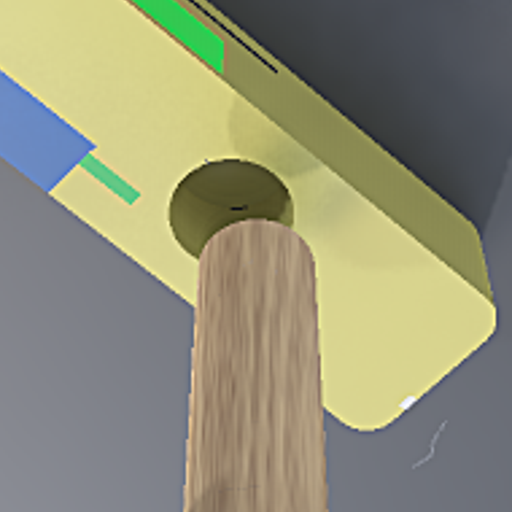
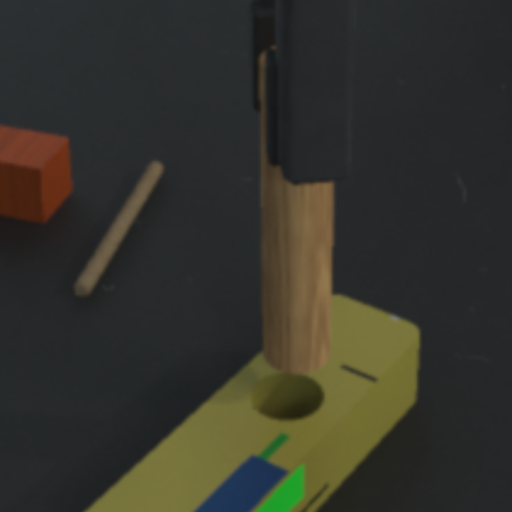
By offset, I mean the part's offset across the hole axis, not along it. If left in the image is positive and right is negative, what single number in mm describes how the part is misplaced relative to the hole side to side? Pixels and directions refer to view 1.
-3.1 mm
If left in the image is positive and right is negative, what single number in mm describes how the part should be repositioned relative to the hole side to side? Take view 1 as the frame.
+3.1 mm
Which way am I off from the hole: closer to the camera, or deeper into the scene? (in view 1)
Deeper into the scene.
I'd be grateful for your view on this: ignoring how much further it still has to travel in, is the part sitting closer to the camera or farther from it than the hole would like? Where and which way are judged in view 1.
farther
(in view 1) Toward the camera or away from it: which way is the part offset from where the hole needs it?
Away
